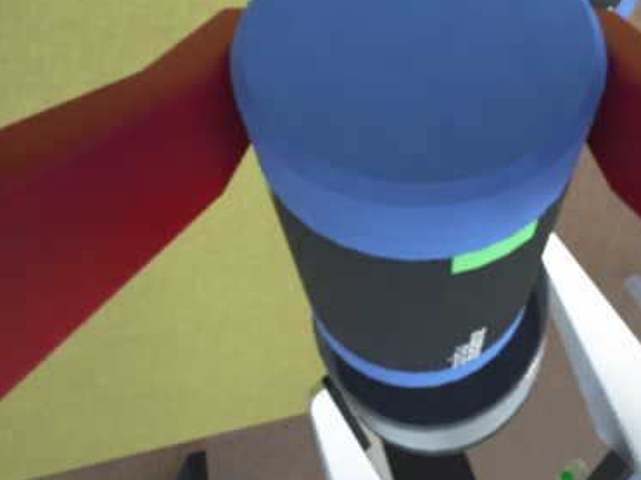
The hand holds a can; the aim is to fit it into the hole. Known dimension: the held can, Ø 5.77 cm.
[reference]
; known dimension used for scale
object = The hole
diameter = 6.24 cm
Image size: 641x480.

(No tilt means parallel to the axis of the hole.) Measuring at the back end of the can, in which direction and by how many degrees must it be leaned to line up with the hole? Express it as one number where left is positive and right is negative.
+4°
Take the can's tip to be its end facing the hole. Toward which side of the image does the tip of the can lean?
Left
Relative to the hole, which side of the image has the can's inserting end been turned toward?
Left
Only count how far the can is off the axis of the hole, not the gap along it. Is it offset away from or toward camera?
Away
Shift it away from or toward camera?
Toward
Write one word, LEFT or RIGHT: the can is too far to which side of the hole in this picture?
LEFT
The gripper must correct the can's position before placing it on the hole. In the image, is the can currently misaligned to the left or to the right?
To the left
